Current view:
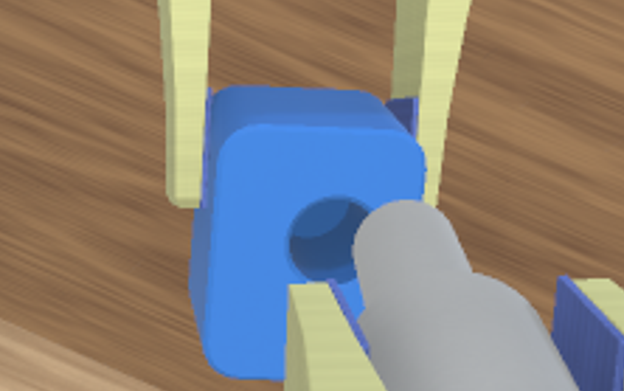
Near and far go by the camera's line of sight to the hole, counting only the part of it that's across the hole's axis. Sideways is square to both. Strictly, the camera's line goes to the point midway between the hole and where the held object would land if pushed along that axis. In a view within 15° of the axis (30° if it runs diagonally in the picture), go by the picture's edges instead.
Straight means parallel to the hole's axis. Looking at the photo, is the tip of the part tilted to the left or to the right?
To the right.

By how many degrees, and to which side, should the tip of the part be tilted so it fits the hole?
5° to the left

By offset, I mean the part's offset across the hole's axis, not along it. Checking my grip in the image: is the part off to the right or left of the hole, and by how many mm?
Right, 6.9 mm

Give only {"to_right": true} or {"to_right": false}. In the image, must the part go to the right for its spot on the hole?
{"to_right": false}

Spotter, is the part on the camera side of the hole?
Yes

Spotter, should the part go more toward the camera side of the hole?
No

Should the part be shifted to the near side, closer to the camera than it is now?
No

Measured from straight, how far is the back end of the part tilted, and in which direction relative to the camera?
3°, toward the camera

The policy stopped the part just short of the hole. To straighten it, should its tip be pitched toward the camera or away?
Its tip should be pitched toward the camera.
